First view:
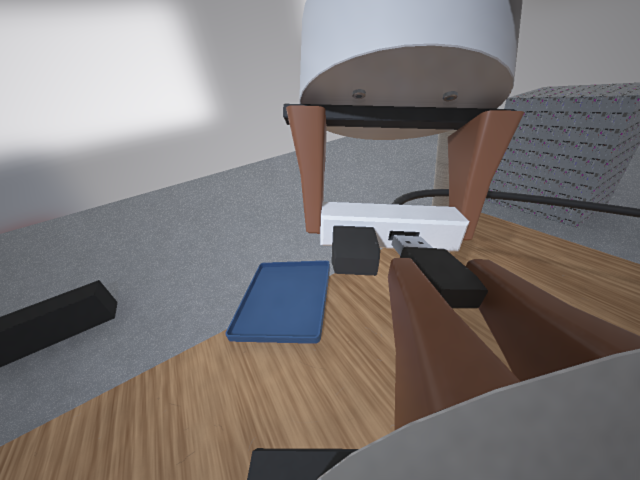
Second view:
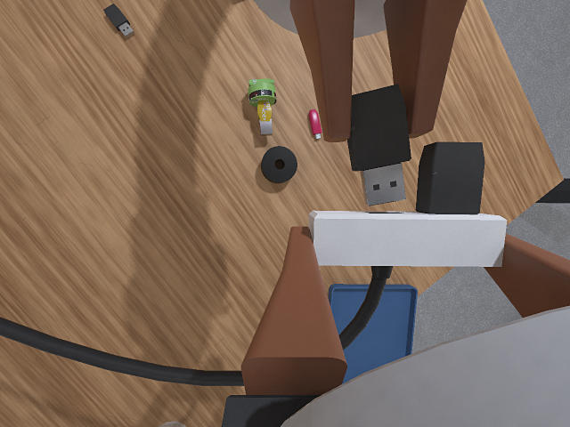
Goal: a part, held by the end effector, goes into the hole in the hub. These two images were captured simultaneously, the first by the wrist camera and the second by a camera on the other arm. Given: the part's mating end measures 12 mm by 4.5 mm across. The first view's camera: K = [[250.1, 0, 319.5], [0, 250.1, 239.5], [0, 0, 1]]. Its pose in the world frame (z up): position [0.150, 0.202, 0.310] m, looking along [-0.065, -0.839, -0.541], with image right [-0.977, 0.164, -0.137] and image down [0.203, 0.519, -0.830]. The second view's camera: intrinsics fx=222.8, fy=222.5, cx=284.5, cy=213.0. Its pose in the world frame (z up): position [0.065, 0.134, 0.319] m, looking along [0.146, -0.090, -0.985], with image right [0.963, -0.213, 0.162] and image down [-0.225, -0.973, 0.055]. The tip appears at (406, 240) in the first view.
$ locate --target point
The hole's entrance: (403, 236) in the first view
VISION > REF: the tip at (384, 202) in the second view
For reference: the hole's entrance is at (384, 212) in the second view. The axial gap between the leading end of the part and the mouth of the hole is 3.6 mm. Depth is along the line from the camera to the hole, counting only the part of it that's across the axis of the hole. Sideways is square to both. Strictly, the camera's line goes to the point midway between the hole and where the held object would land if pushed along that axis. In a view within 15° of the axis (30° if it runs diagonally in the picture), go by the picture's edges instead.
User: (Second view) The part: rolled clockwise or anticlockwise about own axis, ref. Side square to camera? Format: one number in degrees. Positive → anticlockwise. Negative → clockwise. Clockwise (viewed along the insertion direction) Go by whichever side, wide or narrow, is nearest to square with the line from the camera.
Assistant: 17
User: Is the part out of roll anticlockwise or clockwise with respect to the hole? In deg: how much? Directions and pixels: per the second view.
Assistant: 7 degrees clockwise
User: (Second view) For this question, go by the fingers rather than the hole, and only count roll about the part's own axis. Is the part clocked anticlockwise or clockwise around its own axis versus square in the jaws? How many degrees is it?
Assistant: 7 degrees clockwise
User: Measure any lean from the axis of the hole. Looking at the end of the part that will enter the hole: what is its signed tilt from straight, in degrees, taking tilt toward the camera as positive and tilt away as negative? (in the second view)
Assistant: -7°
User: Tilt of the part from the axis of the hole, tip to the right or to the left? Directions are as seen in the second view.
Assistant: Right
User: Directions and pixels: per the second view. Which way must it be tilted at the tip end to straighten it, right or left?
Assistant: left
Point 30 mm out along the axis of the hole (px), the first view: (425, 284)
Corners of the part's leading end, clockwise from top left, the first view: (393, 234), (421, 236), (417, 246), (390, 244)
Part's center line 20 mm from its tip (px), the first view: (433, 269)
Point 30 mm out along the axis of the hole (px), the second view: (389, 120)
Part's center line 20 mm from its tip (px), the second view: (376, 141)
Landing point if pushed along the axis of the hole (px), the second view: (384, 212)
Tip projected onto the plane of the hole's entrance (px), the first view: (404, 236)
